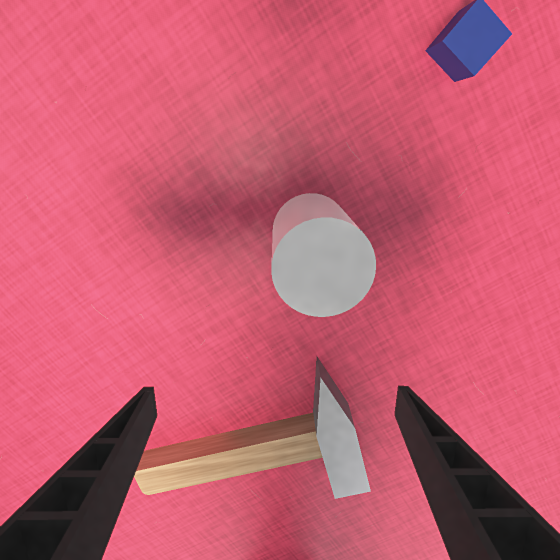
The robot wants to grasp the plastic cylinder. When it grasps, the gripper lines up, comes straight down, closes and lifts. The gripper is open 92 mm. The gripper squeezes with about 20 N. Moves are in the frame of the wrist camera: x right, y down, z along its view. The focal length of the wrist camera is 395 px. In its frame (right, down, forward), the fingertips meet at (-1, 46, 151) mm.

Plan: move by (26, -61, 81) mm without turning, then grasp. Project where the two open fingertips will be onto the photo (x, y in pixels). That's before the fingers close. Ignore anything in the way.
(243, 255) and (399, 255)

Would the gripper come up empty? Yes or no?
No

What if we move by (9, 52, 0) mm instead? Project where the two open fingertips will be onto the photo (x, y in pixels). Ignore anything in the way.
(178, 537) and (419, 536)

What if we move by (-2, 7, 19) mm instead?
(165, 405) and (379, 404)

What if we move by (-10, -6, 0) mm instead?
(129, 386) and (370, 386)

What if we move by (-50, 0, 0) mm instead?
(24, 401) and (265, 400)
